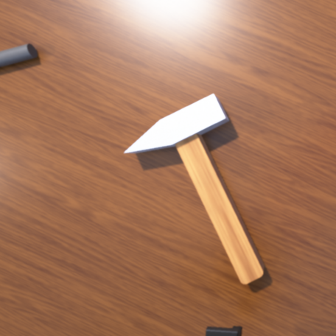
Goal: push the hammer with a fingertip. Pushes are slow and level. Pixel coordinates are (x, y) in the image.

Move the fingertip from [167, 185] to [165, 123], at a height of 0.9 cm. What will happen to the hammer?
It slides, and turns clockwise by about 35° (seen from above).
